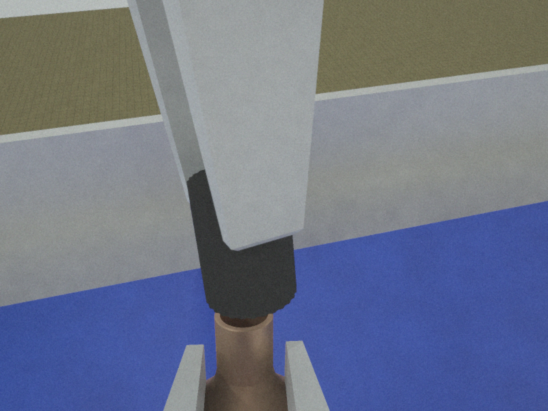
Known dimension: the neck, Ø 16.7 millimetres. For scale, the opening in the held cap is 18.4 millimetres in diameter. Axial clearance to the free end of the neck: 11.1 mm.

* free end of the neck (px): (244, 313)
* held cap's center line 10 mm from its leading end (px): (247, 257)
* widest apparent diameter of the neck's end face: 59 px
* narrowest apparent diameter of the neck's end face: 33 px
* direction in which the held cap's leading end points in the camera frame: [0.08, 0.92, 0.38]
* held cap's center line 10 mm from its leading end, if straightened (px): (250, 257)
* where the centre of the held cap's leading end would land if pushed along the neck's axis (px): (251, 327)

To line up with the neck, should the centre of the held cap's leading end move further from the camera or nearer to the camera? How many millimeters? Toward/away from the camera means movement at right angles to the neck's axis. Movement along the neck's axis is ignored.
further, 7 mm

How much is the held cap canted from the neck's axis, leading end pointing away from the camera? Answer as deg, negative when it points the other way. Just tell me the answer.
2

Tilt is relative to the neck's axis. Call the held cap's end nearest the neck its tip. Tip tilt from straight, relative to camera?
2° away from the camera.

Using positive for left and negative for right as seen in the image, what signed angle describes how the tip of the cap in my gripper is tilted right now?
-5°

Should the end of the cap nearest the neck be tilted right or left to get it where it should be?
left
